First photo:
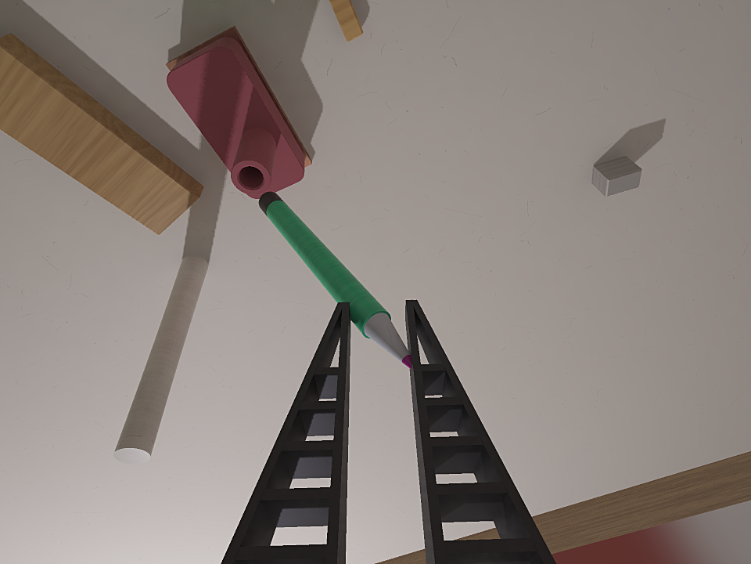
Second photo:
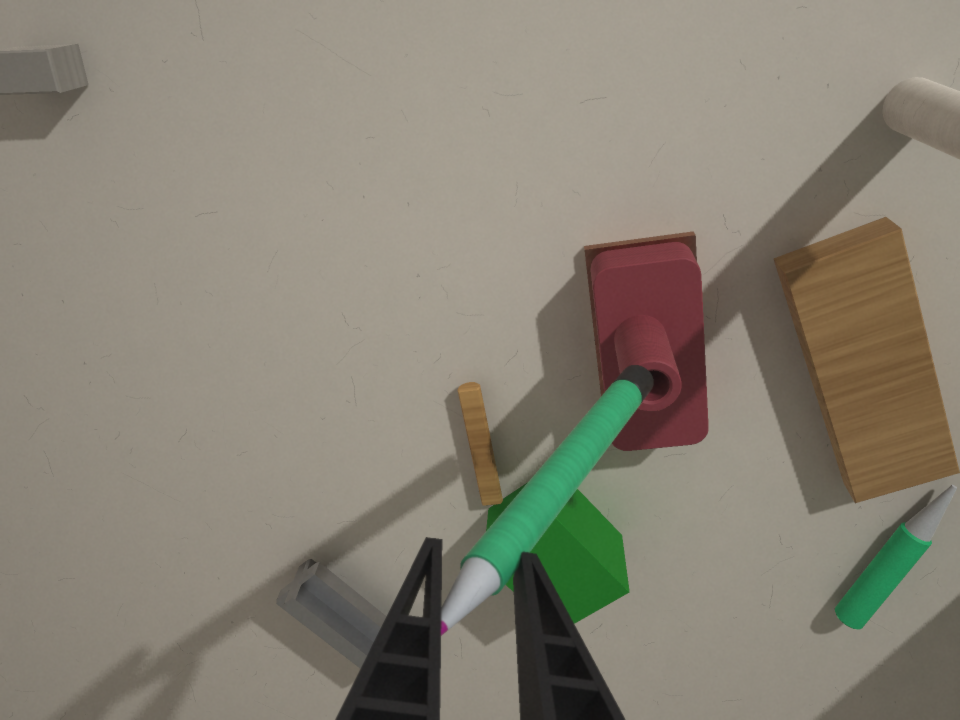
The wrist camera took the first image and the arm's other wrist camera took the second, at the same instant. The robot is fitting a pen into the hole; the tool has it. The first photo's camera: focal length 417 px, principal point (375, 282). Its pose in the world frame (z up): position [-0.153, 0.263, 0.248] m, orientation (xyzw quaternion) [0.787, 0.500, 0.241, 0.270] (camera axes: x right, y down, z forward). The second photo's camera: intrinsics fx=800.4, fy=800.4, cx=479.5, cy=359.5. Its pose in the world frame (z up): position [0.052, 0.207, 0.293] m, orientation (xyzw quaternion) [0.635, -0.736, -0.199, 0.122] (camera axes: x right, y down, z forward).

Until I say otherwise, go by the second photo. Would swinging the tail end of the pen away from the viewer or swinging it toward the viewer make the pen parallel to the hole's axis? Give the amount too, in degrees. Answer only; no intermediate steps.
away, 8°
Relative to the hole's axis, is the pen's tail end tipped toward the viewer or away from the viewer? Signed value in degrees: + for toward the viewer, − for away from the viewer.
8
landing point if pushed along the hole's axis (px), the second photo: (634, 363)
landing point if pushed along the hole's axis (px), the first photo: (270, 189)
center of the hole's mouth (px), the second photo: (652, 386)
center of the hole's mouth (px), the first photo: (251, 178)
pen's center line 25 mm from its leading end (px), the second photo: (609, 414)
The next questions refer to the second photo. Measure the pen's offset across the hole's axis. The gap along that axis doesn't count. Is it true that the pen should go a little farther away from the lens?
Yes
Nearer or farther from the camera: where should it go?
farther
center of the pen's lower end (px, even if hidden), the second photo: (638, 378)
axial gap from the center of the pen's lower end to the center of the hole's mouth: 10.8 mm
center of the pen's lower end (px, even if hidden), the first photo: (268, 201)
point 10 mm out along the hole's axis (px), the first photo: (248, 188)
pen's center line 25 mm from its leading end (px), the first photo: (287, 222)
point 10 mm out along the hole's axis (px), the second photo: (655, 402)
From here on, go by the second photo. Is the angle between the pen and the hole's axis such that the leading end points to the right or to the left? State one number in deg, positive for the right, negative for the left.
23
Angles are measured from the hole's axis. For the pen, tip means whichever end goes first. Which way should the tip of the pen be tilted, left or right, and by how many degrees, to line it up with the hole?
Left, 23 degrees
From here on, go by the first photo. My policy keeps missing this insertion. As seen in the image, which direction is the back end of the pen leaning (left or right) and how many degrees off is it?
Right, 21 degrees
